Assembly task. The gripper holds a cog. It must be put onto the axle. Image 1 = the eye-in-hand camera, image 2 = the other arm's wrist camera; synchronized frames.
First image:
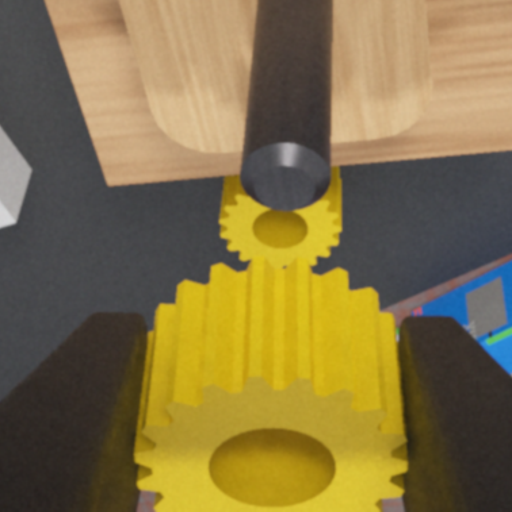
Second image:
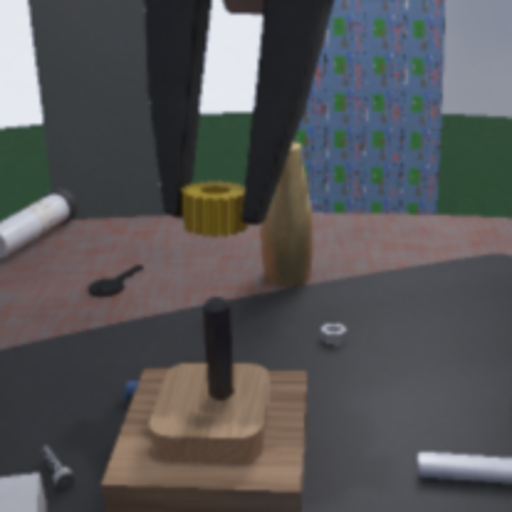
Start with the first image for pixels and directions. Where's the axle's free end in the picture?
(284, 188)

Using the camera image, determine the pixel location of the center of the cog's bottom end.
(273, 347)

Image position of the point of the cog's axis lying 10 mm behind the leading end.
(272, 423)

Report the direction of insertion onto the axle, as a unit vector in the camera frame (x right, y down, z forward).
[0.03, -0.67, 0.74]

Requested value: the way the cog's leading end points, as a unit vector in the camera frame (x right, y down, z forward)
[-0.01, -0.63, 0.77]

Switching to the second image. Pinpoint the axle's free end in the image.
(215, 300)

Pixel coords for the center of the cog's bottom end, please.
(215, 227)

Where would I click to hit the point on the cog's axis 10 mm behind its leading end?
(215, 203)

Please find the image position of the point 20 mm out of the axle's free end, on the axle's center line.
(213, 255)

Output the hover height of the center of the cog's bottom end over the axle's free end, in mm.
30.1

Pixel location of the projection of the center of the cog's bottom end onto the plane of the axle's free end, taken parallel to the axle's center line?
(219, 295)

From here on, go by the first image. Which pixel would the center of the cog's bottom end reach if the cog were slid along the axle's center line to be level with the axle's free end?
(285, 157)

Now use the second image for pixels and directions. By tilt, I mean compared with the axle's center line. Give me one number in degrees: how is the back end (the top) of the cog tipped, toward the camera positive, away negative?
-2°

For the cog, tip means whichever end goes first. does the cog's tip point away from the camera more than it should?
no

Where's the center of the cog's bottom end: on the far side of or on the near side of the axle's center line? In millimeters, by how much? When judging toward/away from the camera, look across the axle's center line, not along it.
4.9 mm to the far side

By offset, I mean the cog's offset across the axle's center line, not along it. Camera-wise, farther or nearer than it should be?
Farther

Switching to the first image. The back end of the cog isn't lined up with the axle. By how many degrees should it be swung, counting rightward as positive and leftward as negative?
-2°

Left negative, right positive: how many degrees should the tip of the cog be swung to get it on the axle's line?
2°

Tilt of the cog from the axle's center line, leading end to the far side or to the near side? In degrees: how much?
3 degrees to the far side

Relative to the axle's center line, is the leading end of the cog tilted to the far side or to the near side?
Far side
